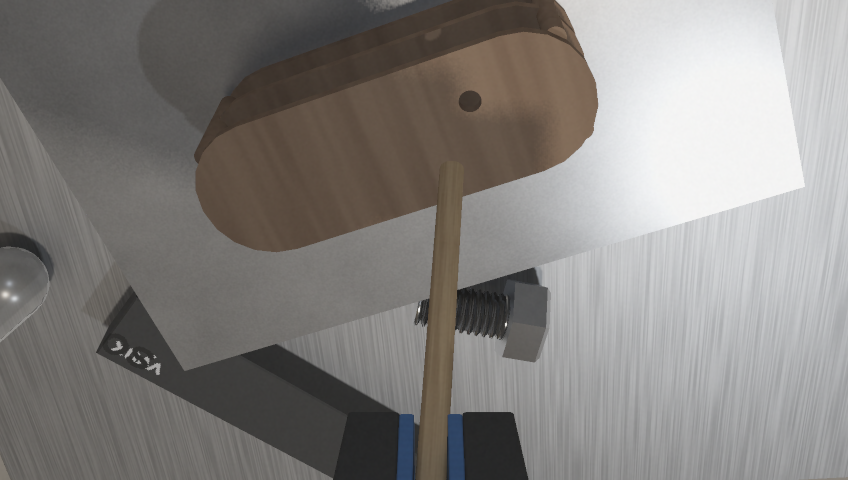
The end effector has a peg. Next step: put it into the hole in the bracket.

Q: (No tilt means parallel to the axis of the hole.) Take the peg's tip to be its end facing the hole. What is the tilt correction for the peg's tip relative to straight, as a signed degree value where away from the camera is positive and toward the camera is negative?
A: +19.8°
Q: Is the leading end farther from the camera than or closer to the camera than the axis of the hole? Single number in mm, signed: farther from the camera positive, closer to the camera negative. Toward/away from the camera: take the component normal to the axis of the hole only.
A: 0.1
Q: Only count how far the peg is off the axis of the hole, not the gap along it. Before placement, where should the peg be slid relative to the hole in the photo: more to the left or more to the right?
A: It should be slid more to the right.
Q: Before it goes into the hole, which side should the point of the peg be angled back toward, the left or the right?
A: It should be angled back toward the left.
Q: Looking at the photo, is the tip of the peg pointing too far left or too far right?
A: It's pointing too far right.
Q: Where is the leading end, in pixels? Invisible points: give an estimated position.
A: x=451, y=169
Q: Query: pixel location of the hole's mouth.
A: x=470, y=101
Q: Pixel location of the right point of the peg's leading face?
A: x=463, y=169
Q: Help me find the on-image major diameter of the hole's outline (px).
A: 23
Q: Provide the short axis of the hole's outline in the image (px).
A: 21
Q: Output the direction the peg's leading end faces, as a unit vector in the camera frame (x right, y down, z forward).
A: [0.06, -0.77, 0.63]
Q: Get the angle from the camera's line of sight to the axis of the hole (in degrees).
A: 22.5
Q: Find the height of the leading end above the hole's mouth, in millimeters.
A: 32.2
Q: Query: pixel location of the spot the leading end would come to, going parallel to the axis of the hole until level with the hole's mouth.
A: x=448, y=103
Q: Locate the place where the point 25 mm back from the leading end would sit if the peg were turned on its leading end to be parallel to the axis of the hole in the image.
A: x=454, y=236
